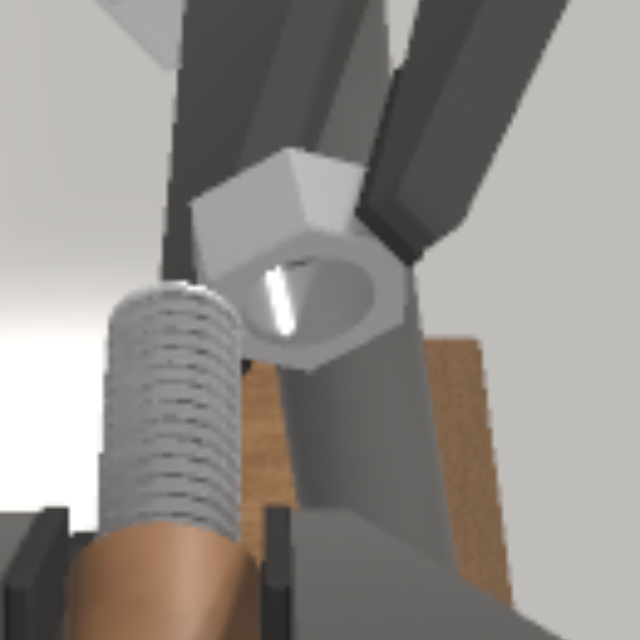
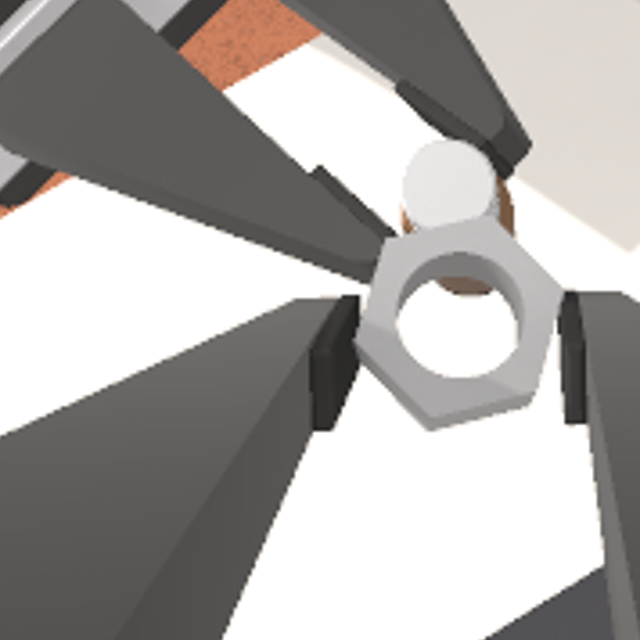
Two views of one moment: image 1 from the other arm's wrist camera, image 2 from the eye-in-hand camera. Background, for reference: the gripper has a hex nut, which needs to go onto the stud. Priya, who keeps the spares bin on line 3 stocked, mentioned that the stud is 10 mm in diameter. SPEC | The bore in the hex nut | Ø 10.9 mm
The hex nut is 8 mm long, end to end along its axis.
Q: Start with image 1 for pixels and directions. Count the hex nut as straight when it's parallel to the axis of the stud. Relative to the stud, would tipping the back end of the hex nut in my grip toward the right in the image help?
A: Yes
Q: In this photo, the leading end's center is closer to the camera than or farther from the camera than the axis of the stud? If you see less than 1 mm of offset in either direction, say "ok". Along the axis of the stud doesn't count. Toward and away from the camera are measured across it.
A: Farther
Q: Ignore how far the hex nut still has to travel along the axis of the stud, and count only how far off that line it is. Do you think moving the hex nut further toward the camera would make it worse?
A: No
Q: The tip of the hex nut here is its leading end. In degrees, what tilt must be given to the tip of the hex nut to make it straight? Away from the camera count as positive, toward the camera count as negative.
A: -3°
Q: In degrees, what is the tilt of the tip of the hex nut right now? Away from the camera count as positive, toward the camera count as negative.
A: +3°
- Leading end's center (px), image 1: (308, 303)
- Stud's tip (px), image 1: (174, 326)
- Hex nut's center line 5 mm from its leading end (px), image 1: (297, 256)
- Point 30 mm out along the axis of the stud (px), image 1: (184, 51)
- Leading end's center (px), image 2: (456, 334)
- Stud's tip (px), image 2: (447, 186)
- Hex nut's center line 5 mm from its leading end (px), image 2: (459, 322)
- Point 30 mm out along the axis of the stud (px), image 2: (429, 136)
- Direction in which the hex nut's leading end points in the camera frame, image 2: [-0.11, 0.27, 0.96]
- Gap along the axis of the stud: 13 mm
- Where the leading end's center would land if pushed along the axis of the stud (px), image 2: (462, 340)
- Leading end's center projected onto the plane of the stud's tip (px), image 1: (310, 429)
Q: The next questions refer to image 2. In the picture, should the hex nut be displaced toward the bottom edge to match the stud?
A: No
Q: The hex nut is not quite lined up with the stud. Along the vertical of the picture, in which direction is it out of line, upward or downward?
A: Downward
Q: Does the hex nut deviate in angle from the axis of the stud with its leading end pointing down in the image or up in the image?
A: Down
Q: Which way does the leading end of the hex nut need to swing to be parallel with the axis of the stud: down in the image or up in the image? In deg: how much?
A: Up, 9 degrees
